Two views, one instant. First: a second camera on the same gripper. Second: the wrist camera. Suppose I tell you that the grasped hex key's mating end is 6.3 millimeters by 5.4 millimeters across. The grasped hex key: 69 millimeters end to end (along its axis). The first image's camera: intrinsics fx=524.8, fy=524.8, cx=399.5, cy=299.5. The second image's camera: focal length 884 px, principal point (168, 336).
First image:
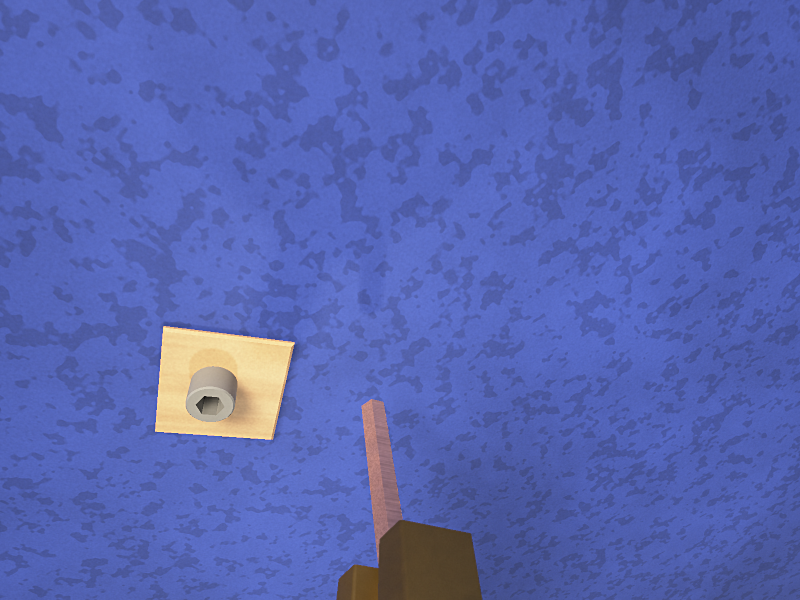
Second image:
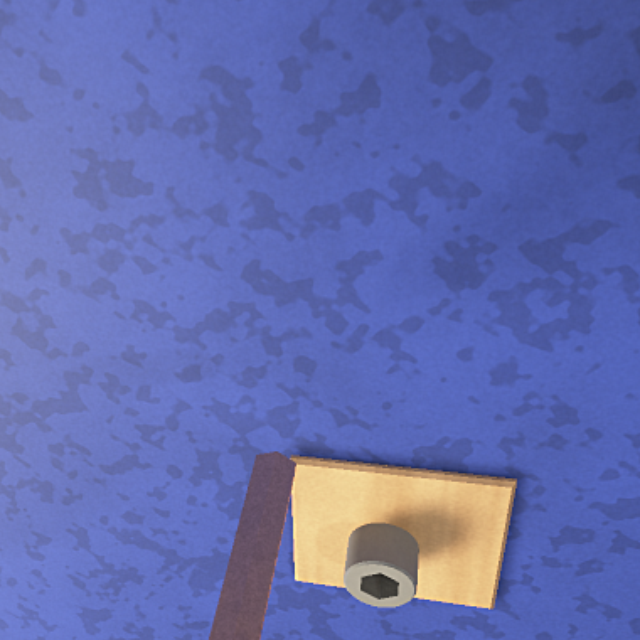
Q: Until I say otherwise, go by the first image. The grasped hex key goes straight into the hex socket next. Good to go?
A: Not yet. Swing the grasped hex key's tail end 3 degrees right, pivoting on its tip. Roll it 7 degrees counterclockwise, as seen from its tail end. Shift the grasped hex key 39.8 mm left and 7.4 mm farther from the camera. Then push it straight in.

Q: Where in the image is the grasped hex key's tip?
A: (373, 407)

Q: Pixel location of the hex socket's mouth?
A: (210, 405)

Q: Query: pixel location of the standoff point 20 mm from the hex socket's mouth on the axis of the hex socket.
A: (198, 467)

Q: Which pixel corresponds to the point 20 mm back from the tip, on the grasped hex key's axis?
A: (381, 471)

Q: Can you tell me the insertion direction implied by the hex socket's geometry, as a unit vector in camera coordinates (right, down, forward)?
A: [-0.18, -0.52, 0.84]

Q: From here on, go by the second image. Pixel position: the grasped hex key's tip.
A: (275, 464)

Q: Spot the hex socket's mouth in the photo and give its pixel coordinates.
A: (379, 586)

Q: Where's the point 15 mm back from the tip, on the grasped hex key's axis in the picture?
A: (254, 555)

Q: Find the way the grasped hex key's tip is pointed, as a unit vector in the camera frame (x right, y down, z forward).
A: [0.26, -0.64, 0.72]

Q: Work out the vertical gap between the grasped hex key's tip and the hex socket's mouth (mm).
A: 11.2

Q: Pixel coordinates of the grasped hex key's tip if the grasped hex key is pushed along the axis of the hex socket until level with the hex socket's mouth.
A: (288, 409)

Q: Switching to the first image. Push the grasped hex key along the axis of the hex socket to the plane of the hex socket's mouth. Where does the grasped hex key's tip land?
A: (367, 378)
